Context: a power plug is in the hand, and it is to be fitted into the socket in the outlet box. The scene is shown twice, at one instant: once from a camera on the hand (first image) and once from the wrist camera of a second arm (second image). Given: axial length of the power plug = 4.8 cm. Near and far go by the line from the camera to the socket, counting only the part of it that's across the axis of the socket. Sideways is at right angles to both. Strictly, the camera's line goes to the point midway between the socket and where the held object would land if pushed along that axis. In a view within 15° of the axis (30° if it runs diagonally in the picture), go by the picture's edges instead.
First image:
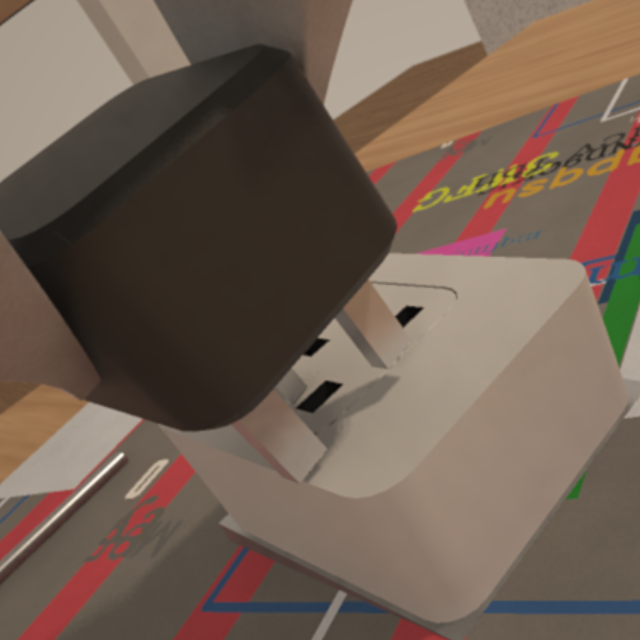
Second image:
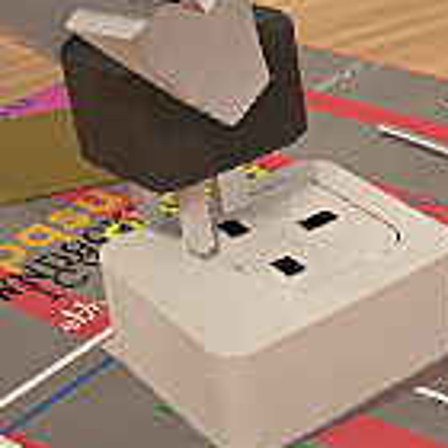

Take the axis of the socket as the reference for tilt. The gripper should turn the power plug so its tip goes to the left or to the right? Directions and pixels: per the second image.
So the tip goes to the left.
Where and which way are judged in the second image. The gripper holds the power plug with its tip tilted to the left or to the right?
The tip is tilted to the right.
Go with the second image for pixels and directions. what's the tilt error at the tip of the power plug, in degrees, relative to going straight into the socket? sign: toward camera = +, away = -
+6.7°
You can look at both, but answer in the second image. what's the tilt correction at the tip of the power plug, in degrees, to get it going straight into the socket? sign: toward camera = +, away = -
-6.7°
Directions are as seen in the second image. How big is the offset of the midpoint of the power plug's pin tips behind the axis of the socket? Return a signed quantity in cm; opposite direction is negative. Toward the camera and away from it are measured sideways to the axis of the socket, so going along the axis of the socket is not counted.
0.4
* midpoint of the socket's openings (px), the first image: (330, 349)
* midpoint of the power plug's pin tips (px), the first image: (314, 400)
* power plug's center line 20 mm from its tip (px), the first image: (236, 309)
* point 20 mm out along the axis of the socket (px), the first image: (276, 258)
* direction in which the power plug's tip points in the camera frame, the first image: [0.43, 0.69, 0.59]
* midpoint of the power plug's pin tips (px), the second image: (207, 219)
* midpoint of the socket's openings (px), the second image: (292, 231)
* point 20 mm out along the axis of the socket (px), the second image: (286, 157)
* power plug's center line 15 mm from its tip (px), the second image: (196, 161)
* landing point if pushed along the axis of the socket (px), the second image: (209, 230)
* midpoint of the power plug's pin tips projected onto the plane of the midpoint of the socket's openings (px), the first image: (323, 413)
